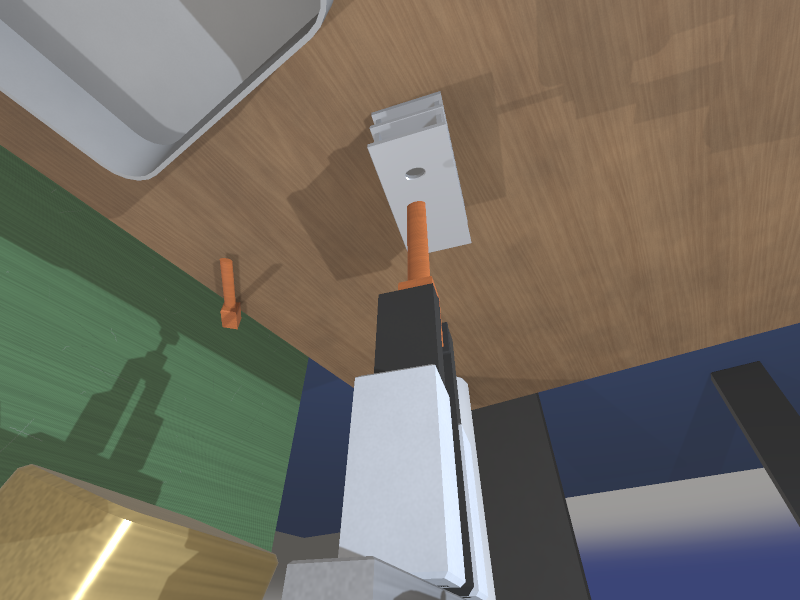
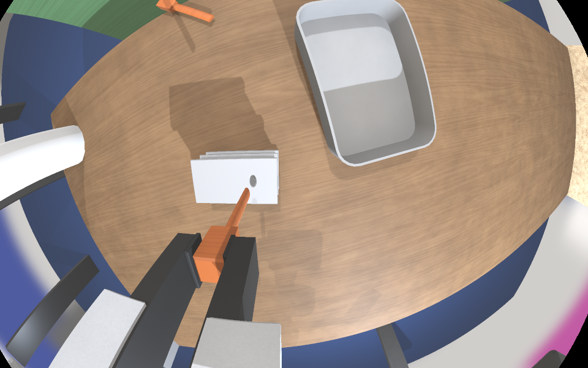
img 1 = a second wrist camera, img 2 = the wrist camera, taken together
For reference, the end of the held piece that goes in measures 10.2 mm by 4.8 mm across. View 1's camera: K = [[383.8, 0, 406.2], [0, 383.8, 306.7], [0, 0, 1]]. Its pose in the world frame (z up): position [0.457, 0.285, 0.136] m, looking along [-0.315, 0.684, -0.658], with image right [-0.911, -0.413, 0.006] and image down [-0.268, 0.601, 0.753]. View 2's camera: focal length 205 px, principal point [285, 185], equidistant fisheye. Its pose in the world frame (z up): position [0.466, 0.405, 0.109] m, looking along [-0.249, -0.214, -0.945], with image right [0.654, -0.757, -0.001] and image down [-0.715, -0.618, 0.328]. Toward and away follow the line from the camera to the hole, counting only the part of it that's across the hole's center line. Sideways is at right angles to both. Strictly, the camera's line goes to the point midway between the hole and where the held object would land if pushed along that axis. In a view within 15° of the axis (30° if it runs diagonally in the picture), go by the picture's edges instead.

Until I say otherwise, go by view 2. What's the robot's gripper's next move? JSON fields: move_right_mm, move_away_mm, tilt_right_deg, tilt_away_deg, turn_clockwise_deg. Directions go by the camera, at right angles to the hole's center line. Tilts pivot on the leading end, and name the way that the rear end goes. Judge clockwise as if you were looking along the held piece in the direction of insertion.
{"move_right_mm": -0.1, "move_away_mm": 0.2, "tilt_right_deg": 0, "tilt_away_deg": 0, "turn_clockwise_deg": 0}
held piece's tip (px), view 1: [416, 205]
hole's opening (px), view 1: [415, 173]
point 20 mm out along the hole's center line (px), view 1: [415, 192]
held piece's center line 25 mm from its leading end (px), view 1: [417, 235]
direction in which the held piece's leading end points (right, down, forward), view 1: [-0.01, -0.75, 0.66]
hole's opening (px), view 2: [252, 181]
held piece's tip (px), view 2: [246, 193]
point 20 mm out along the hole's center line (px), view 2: [249, 188]
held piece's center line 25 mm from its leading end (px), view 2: [240, 207]
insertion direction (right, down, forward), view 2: [0.00, -0.33, 0.94]
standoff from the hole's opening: 32.3 mm
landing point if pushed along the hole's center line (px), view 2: [252, 180]
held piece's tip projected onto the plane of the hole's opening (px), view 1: [414, 173]
